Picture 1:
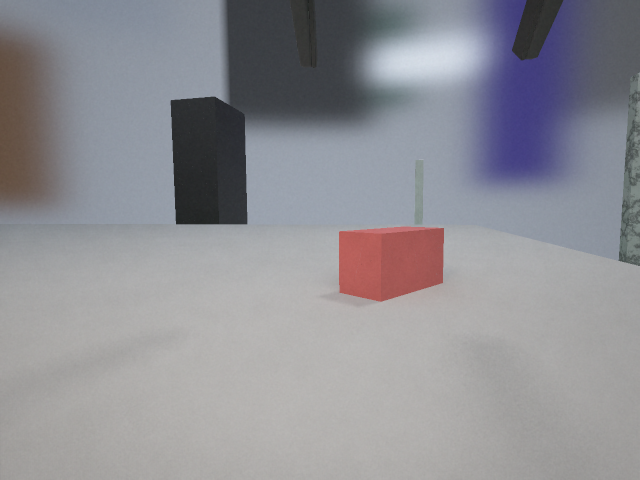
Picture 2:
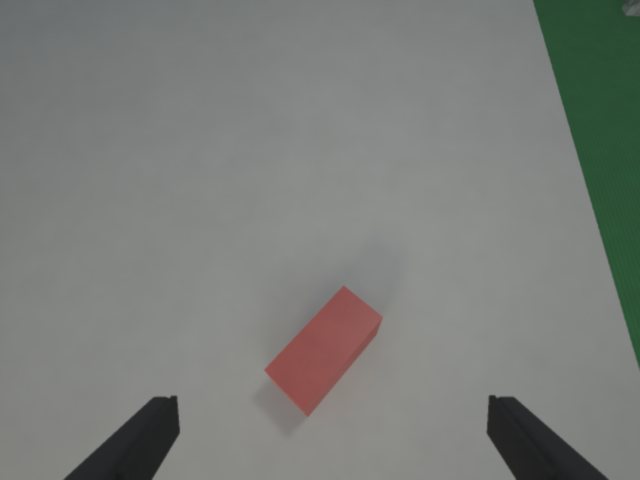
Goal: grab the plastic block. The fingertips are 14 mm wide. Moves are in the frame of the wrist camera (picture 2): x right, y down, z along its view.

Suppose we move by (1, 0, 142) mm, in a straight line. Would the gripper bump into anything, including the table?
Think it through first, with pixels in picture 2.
Path of the gripper's tip: (331, 413) to (326, 318)
Height above the table: 130 mm to 10 mm
Nothing is in the way.
Answer: No.

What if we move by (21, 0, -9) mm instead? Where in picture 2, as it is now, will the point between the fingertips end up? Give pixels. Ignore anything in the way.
(401, 427)

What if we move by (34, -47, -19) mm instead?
(456, 276)

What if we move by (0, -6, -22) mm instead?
(334, 432)

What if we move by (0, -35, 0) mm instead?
(331, 307)

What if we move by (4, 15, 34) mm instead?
(337, 408)

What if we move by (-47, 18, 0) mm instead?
(188, 468)
